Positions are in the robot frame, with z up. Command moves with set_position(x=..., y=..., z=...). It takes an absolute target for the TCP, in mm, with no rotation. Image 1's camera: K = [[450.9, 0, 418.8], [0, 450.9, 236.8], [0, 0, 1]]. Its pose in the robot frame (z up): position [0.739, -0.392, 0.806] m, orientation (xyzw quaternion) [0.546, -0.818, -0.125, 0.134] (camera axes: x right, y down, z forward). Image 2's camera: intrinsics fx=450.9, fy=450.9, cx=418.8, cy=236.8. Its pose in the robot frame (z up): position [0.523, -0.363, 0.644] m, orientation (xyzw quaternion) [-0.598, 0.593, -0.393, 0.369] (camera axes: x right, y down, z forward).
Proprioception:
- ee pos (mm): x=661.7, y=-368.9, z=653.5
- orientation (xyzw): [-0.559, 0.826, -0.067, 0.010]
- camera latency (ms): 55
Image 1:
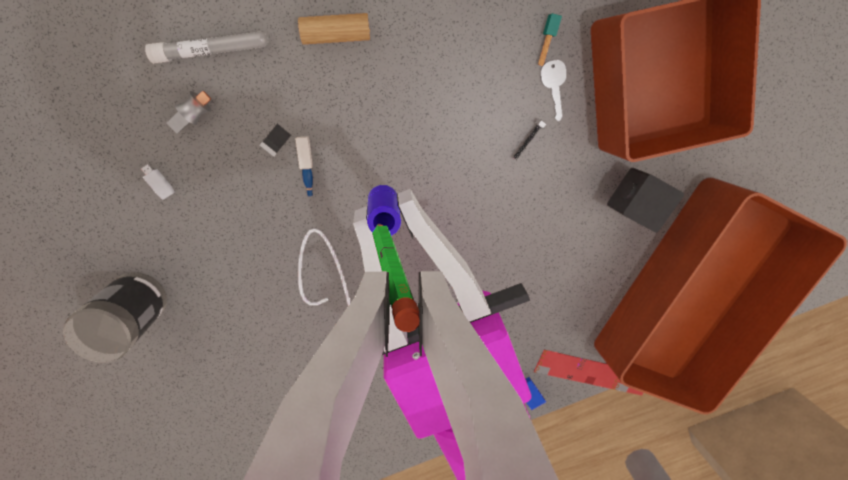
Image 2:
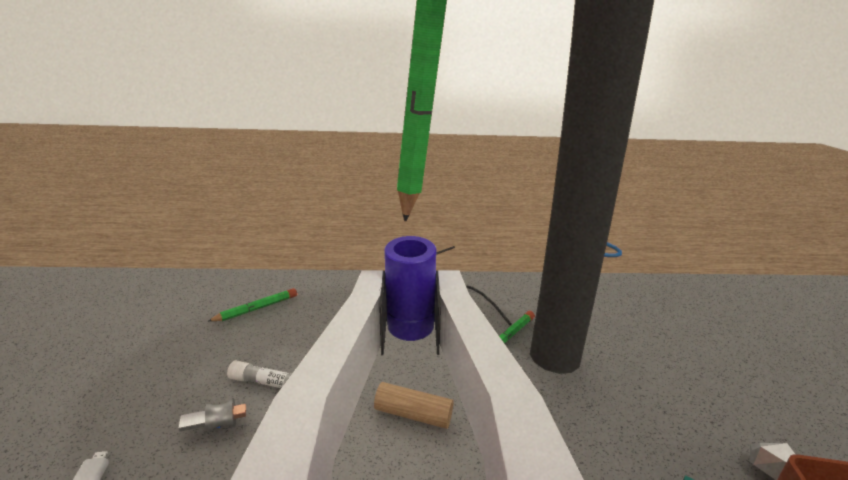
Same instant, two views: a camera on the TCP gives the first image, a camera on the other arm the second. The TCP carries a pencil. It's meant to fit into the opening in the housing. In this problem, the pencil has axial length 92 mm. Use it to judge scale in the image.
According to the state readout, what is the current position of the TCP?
x=661.7, y=-368.9, z=653.5
